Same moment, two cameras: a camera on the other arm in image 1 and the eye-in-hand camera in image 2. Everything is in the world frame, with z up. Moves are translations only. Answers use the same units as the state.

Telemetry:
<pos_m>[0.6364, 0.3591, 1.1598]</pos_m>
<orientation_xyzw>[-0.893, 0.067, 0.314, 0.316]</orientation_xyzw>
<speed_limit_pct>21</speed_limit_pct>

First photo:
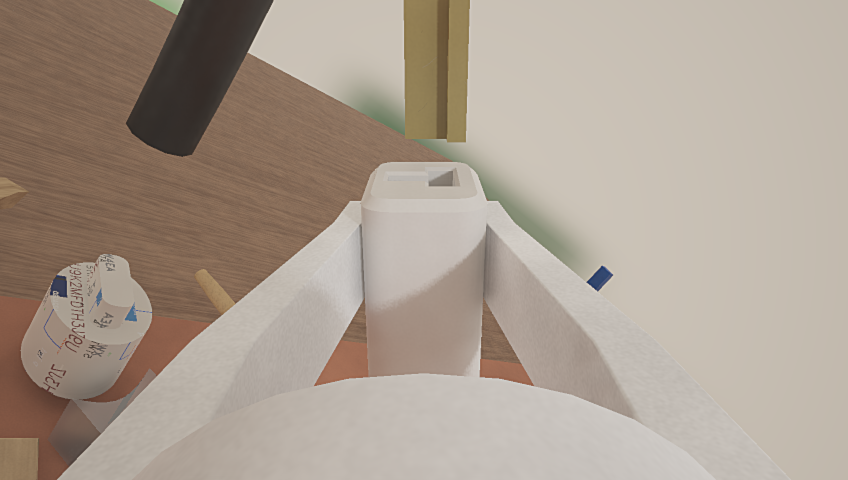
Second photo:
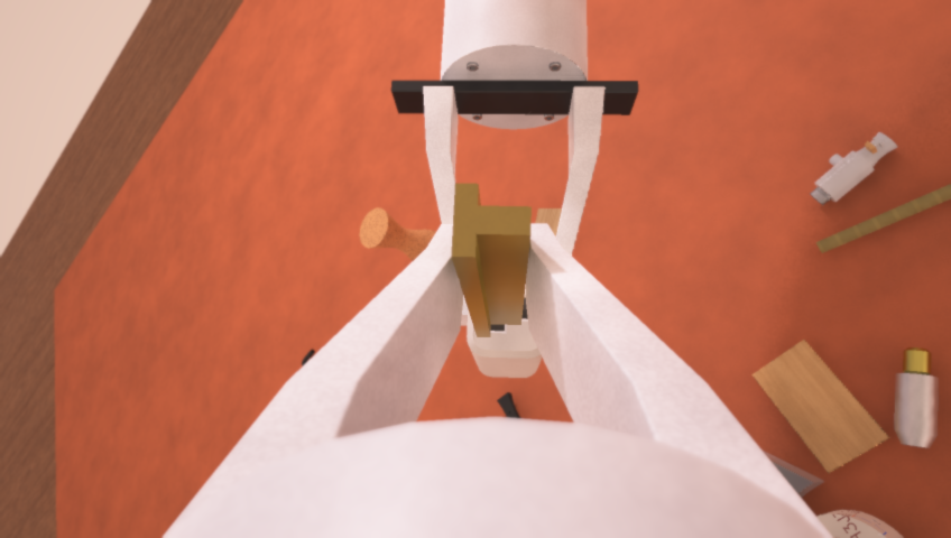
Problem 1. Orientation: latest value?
[-0.893, 0.067, 0.314, 0.316]
